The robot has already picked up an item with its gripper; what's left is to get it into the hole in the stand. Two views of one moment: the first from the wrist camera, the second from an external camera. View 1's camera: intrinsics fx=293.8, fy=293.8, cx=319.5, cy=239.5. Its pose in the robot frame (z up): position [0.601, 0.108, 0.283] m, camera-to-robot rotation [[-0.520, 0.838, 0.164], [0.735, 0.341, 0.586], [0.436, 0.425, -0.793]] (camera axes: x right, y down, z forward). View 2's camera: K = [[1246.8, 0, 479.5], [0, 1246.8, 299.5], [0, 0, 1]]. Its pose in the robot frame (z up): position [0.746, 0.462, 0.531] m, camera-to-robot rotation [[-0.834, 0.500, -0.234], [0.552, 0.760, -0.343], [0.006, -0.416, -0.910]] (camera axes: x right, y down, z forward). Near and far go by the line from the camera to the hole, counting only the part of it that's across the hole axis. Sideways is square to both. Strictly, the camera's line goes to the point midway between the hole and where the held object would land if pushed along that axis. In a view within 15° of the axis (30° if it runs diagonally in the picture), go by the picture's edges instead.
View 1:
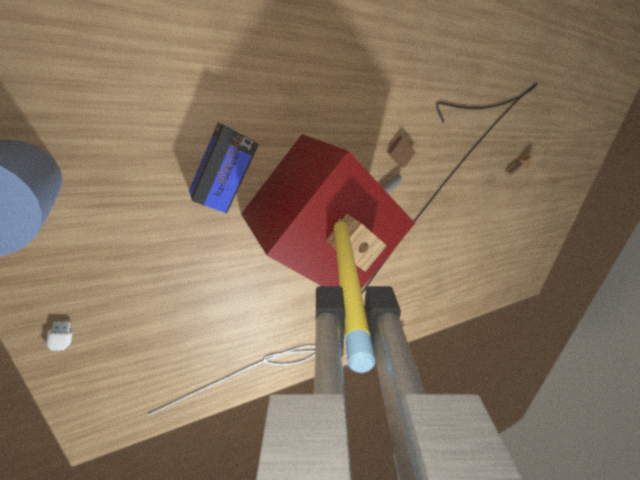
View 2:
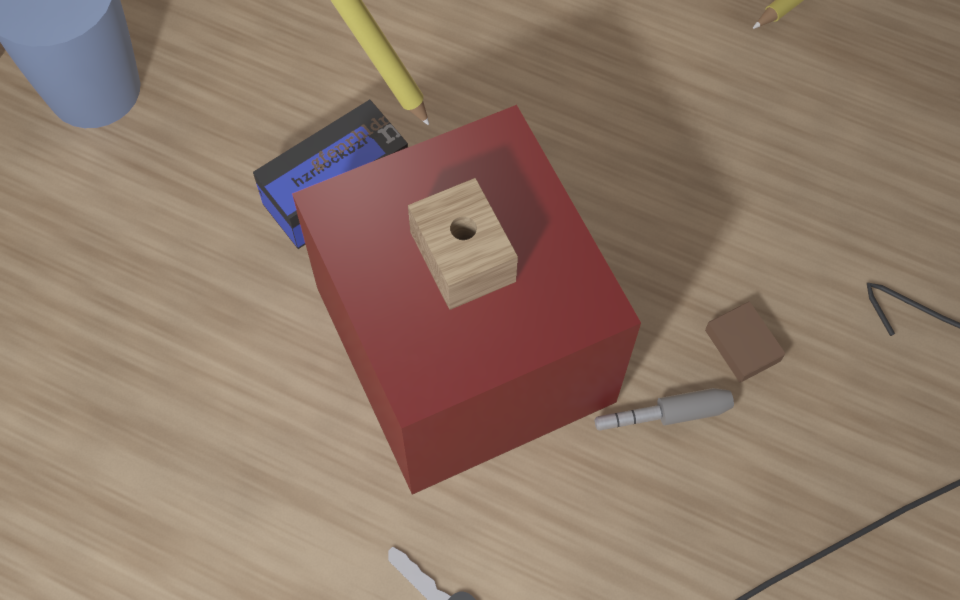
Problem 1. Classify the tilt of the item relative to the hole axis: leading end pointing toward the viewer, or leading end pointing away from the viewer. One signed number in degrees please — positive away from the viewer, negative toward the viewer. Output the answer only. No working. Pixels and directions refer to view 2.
-12
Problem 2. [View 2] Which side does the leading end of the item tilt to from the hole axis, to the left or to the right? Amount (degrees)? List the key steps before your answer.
Leading end at [428, 123]
50 mm back along its center line: [368, 34]
If it were straight, that would be at [423, 46]
The difference has a component of 55.3 px to the left
At about 2.83 px/mm, that's 55.3 / 2.83 = 19.5 mm
Its tail end leans asin(19.5 / 50) = 23° that way, so its leading end points to the right
Answer: 23° right
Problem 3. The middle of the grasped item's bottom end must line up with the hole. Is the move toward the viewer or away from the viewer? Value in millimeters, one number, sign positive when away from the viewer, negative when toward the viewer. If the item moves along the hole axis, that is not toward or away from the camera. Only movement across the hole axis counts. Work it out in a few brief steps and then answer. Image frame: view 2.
View 2: leading end at [428, 123], hole at [463, 228]
View 1: leading end at [339, 219], hole at [363, 247]
Let g be the gap along the axis, d the offset away from view 2's camera, and s the offset to the right in view 2
s ≈ -12.0 mm
In view 2 it looks 40.6 mm out along the axis: 0.47 g + 0.88 d + 0.02 s = 40.6
In view 1 it looks -25.2 mm out along the axis: 0.7 g - 0.66 d + 0.27 s = -25.2
Solving: g = 8.2 mm, d = 42.0 mm
Answer: -42.0
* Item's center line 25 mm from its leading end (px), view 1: [342, 235]
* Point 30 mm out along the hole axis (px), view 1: [386, 265]
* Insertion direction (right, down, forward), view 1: [-0.44, -0.43, 0.79]
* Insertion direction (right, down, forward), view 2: [-0.01, 0.42, 0.91]
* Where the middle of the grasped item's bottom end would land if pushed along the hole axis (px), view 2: [428, 134]
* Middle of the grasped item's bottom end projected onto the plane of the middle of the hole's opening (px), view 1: [334, 215]
